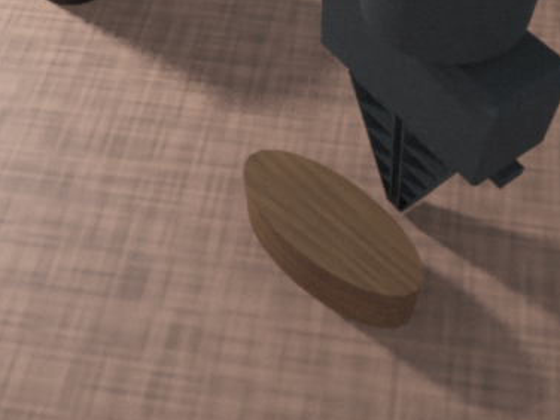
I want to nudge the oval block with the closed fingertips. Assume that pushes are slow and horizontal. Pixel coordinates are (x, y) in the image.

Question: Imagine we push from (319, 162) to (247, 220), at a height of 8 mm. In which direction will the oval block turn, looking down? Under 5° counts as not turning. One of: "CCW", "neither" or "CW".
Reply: CCW
